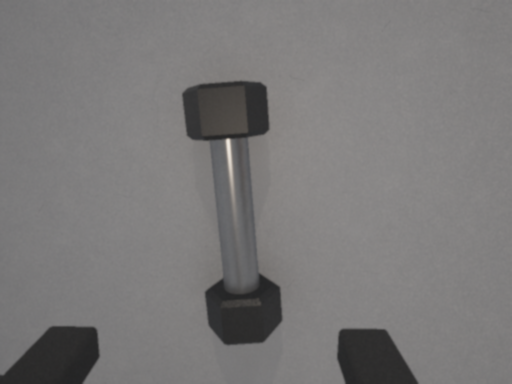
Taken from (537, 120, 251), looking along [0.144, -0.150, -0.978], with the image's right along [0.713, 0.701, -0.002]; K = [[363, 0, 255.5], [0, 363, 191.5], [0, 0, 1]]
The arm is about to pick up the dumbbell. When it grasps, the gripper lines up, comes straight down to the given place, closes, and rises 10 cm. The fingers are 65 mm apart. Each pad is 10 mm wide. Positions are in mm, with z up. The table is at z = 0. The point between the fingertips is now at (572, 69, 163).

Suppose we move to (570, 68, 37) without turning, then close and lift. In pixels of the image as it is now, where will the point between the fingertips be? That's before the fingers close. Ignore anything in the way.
(235, 216)

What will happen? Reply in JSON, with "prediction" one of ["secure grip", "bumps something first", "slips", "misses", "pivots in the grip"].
{"prediction": "misses"}

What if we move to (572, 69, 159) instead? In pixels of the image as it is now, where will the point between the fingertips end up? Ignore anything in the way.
(219, 337)
